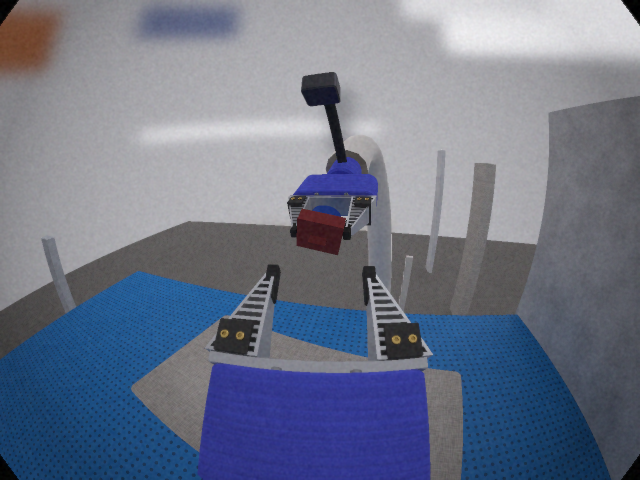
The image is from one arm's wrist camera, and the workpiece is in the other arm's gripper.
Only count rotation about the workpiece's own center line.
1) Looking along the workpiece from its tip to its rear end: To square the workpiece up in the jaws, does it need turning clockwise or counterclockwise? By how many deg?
13.6° counterclockwise

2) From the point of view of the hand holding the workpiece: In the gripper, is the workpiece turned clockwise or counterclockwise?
counterclockwise
